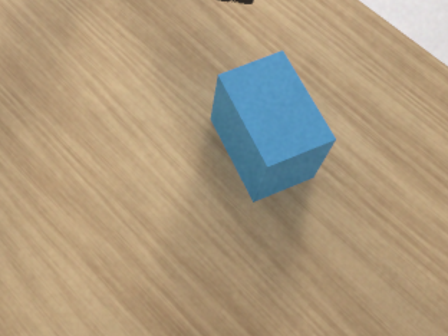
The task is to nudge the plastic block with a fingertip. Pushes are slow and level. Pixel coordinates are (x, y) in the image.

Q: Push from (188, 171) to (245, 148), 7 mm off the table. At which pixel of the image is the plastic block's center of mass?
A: (267, 128)

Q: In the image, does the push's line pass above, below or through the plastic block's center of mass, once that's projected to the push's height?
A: Through it

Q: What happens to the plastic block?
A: It slides along with almost no turn.
